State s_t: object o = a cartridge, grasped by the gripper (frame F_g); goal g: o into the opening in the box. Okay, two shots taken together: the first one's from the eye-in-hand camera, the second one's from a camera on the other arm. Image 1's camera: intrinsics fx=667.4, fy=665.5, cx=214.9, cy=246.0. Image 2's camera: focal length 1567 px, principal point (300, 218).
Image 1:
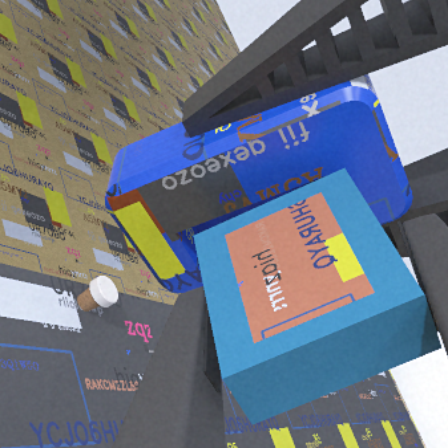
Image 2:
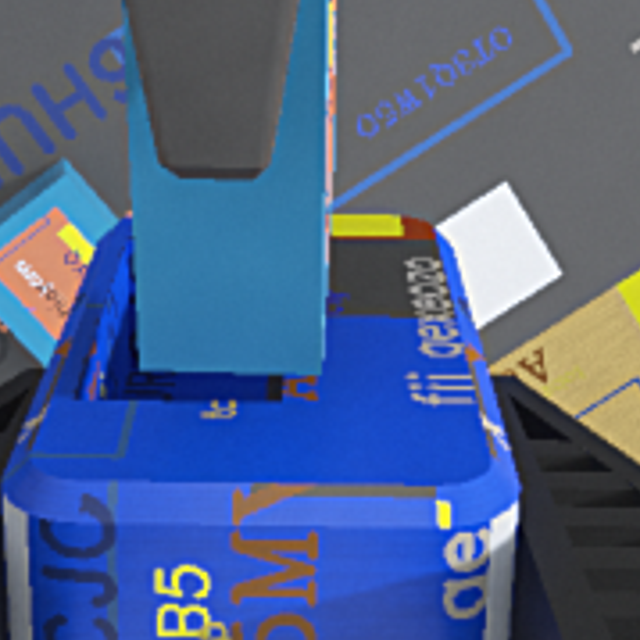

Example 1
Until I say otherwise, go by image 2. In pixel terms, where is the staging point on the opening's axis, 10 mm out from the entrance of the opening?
(194, 208)
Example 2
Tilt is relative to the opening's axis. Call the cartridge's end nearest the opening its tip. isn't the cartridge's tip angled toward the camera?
no
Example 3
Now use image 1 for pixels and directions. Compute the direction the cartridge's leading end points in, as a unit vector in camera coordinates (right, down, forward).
[-0.14, -0.57, 0.81]
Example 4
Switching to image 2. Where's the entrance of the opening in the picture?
(194, 311)
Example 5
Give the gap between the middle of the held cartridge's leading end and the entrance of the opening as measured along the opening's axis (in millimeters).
7.3 mm
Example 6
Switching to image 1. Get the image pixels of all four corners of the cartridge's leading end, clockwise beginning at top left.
(193, 235), (344, 167), (362, 215), (218, 278)
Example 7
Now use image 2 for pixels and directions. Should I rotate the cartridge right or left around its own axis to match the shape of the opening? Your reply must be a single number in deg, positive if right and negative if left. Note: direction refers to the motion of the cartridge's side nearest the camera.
+2
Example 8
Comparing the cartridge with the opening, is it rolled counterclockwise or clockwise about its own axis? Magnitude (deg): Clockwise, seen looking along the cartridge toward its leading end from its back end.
Clockwise, 2°
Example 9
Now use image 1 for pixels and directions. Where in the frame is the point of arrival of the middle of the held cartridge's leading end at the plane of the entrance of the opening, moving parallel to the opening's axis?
(276, 207)
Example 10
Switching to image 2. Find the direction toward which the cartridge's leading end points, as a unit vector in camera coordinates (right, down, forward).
[-0.01, 0.89, 0.45]
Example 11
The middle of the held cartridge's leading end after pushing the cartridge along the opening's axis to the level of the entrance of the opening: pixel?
(247, 335)
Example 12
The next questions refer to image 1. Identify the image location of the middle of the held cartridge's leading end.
(278, 225)
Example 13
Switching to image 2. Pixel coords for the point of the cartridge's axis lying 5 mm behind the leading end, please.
(247, 207)
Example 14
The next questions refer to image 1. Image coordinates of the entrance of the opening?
(263, 230)
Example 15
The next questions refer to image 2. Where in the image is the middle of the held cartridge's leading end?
(247, 258)
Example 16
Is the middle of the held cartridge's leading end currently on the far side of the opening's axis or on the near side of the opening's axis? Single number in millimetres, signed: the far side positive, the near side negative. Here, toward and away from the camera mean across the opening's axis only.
-6.0
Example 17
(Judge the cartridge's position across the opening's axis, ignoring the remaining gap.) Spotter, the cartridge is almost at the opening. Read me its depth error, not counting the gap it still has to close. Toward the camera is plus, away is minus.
+6.0 mm
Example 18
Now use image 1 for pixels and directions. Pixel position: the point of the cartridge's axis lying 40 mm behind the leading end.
(326, 343)
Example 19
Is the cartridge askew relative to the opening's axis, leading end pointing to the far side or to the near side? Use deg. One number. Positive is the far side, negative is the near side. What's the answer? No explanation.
+3
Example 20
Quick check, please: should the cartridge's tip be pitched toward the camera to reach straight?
Yes
